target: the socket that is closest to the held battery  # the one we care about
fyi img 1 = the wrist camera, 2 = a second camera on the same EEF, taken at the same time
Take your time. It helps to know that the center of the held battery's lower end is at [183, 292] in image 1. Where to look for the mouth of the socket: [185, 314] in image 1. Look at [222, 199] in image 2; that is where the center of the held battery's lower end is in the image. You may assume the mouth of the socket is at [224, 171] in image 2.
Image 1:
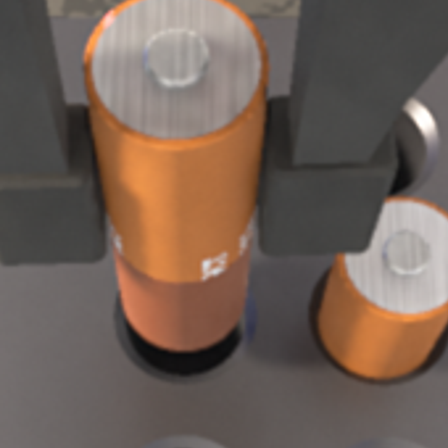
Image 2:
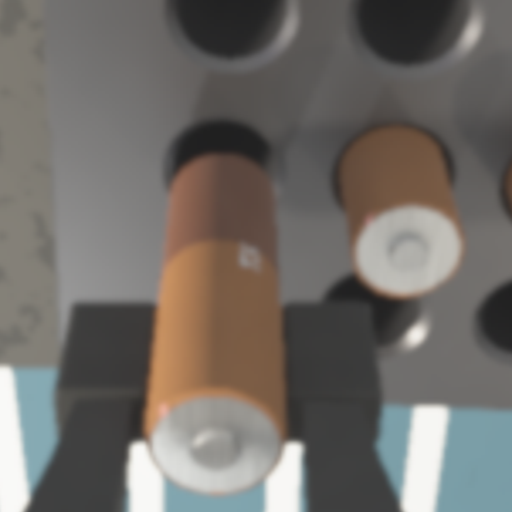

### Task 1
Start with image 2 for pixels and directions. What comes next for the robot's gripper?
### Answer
It's lined up and straight, so slide it straight in.

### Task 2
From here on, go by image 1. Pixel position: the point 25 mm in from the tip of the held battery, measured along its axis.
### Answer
[180, 201]

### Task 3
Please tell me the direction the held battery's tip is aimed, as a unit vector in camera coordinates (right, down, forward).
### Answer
[0.01, 0.37, 0.93]

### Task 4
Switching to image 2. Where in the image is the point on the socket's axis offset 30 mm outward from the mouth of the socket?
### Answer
[220, 291]

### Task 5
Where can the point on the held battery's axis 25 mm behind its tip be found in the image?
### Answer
[219, 305]

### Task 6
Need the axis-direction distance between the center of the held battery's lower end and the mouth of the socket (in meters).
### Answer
0.0079

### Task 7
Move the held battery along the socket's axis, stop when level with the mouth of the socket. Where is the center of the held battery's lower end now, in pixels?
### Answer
[223, 171]

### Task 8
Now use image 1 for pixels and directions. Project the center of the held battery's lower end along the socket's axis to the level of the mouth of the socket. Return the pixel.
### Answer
[184, 315]
